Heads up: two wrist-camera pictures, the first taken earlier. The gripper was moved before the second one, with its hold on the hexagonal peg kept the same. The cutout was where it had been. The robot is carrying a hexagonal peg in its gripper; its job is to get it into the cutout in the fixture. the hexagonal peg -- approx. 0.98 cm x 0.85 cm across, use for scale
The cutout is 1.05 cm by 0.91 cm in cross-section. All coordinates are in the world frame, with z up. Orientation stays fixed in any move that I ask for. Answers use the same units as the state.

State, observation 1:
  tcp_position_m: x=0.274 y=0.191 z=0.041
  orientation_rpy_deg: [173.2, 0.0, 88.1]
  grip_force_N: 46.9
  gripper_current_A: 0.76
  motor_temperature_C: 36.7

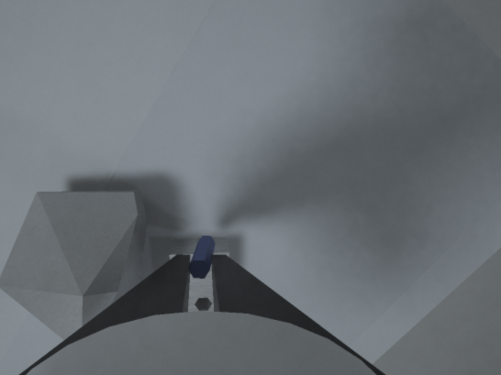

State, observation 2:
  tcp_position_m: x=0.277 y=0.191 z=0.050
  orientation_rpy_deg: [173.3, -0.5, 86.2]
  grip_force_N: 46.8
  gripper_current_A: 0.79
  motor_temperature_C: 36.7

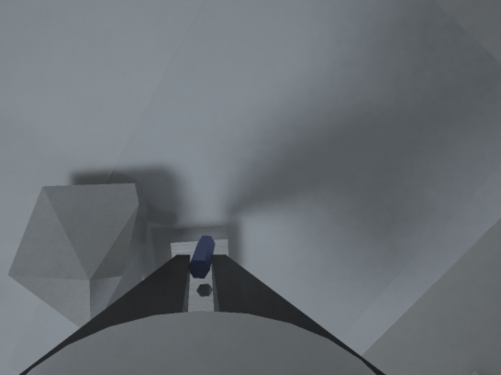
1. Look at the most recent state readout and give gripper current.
0.79 A
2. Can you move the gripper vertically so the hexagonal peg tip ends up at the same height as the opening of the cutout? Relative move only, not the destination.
x=0.000 y=0.000 z=-0.011
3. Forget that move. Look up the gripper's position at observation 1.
x=0.274 y=0.191 z=0.041
